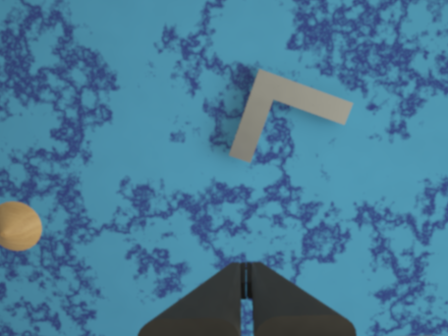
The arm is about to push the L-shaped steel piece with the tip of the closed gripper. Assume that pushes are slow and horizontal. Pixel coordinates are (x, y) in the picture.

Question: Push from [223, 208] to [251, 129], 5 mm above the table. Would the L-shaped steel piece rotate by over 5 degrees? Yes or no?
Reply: Yes
